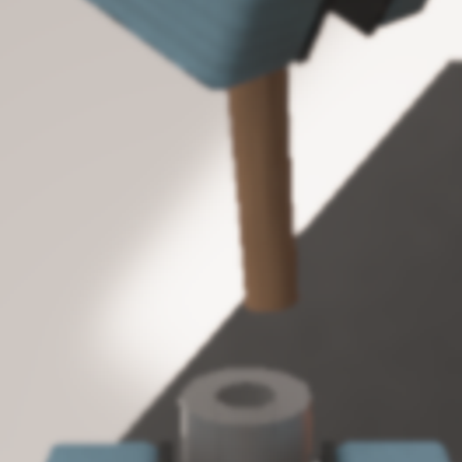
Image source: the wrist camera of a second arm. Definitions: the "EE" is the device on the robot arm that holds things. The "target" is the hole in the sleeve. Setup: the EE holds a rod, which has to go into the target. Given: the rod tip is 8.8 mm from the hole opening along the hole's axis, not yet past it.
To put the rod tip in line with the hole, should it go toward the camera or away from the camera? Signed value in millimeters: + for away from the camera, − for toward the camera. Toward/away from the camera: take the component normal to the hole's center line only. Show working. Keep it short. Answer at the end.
Tip at [270, 300], hole at [245, 394]
Gap along the axis ≈ 8.8 mm
Pushed straight in, it lands at [270, 371]
Its miss has a component of 23.7 px away from the camera
Scale that way ≈ 3.6 px/mm
Offset = 23.7 / 3.6 = 6.6 mm
Final answer: -6.6

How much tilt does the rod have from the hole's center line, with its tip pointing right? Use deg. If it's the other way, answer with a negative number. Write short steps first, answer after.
Tip at [270, 300]
20 mm back along its center line: [259, 114]
If it were straight, that would be at [272, 111]
The difference has a component of 12.7 px left
At about 9.85 px/mm, that's 12.7 / 9.85 = 1.3 mm
Its tail end leans asin(1.3 / 20) = 4° that way, so its tip points right
Final answer: 4
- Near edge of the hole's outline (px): [245, 408]
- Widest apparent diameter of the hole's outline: 60 px
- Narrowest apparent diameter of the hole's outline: 26 px
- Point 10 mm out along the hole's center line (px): [245, 310]
